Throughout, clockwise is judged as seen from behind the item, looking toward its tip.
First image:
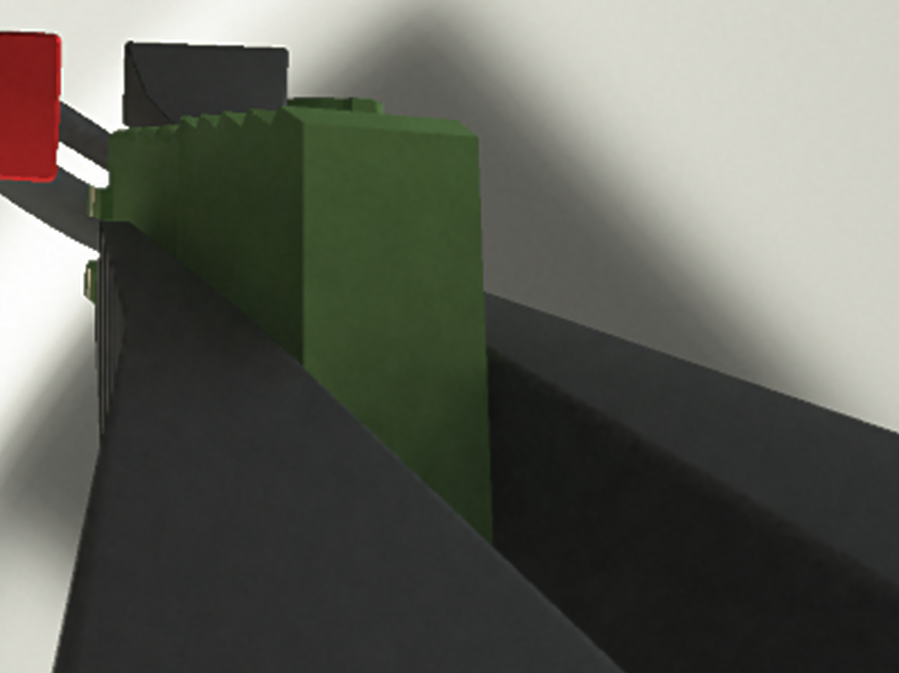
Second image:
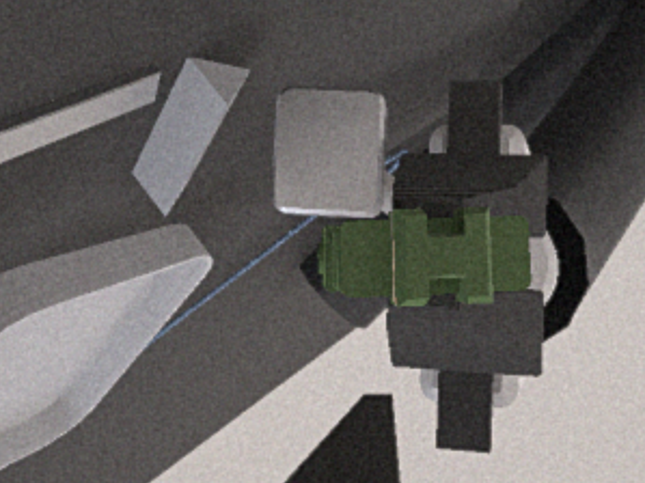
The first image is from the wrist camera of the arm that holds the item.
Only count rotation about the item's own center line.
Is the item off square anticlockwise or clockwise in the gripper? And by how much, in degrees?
Clockwise, 5°
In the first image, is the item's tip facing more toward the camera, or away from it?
Away
